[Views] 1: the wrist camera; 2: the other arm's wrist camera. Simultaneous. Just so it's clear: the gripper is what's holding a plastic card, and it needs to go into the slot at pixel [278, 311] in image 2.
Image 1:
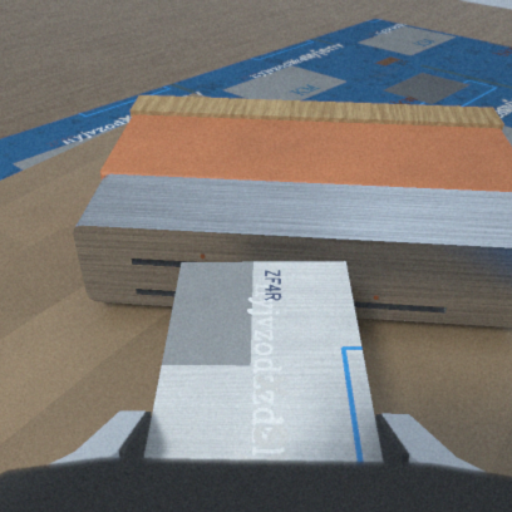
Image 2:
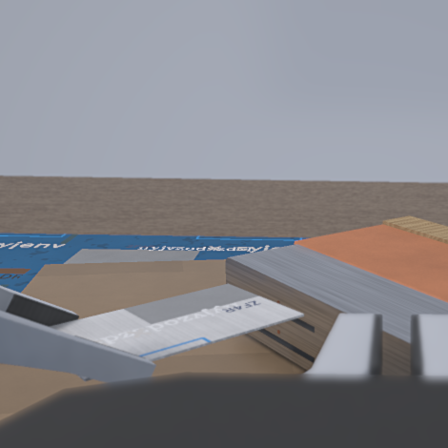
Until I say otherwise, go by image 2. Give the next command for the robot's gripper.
Tilt the plastic card's back end 2.6° away from the viewer, pivoting on its tip. Roll it 2.3° clockwise, as seen from its back end. Shift the plastic card 7 mm toward the bottom of the picture and 29 mm away from the viewer. Then slide it straight in.
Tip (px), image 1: [262, 262]
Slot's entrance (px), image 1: [203, 265]
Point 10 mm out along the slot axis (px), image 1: [199, 280]
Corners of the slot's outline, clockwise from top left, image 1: [131, 258], [276, 266], [275, 272], [132, 264]
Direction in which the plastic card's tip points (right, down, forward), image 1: [0.05, -0.70, 0.71]
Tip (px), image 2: [264, 298]
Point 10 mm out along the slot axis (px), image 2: [260, 315]
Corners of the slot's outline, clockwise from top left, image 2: [247, 291], [314, 327], [314, 333], [247, 297]
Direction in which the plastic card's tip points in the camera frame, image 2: [0.74, -0.17, 0.65]
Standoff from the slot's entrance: 23 mm
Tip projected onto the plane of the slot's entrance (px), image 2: [308, 288]
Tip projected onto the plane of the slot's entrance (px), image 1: [266, 227]

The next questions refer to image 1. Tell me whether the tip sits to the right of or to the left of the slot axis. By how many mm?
Right, 21 mm
